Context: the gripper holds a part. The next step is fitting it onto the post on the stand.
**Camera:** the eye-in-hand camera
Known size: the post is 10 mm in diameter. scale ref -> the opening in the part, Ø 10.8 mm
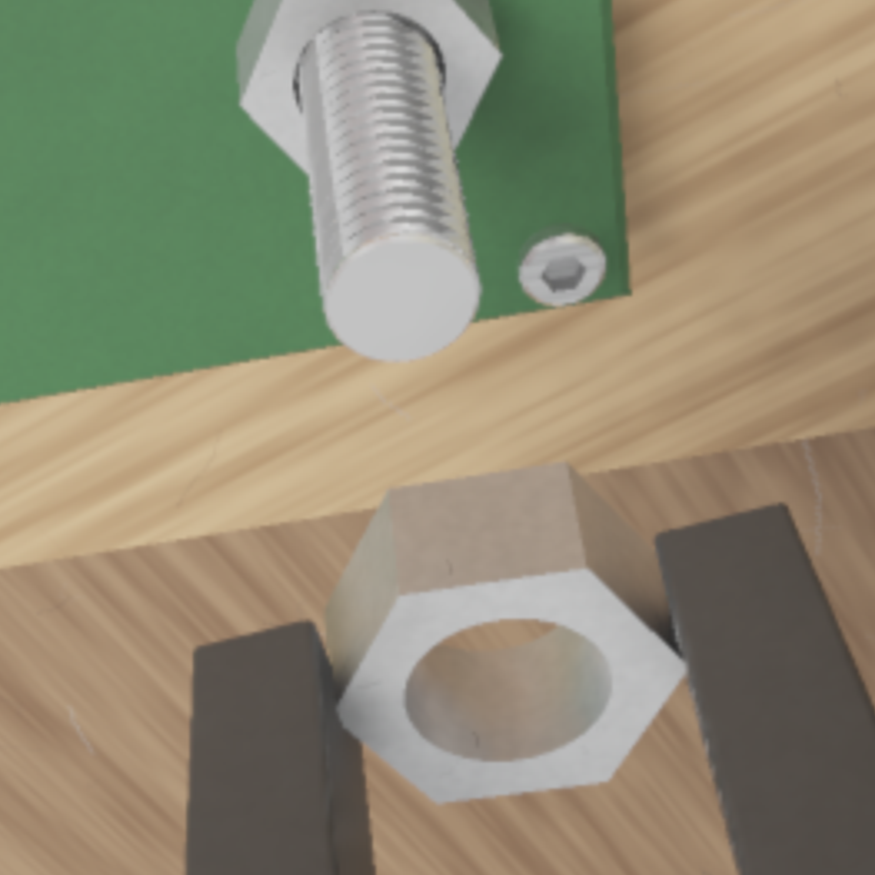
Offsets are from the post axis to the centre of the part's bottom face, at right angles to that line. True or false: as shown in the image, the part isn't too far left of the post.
True
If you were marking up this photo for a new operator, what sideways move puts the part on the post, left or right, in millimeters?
Left, 2.5 mm
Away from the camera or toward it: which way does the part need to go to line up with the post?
toward
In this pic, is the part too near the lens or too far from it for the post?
Too far
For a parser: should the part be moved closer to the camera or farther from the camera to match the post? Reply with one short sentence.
It should be moved closer to the camera.
